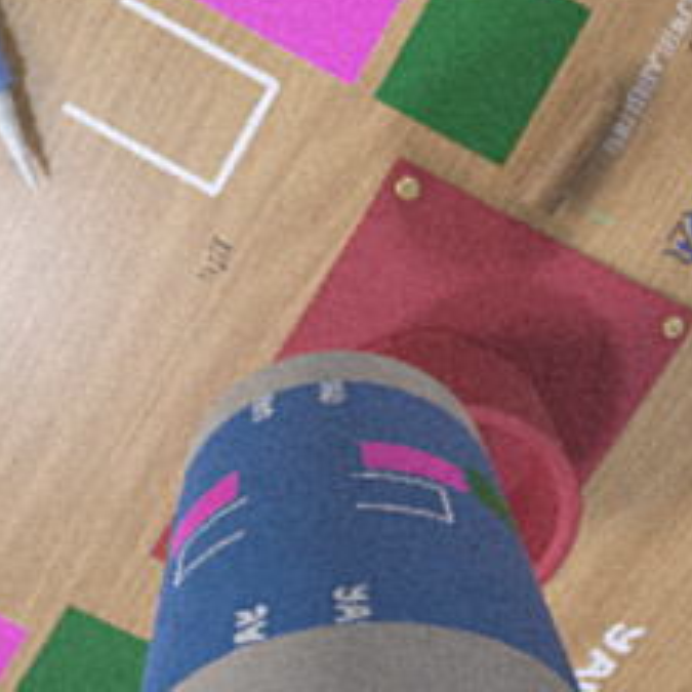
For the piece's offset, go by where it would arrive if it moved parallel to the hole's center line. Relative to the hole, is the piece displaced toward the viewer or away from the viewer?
Toward the viewer
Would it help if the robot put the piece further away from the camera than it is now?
Yes
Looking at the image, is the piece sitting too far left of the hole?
Yes
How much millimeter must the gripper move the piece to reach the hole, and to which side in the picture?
19.4 mm to the right
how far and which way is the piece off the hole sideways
19.4 mm left
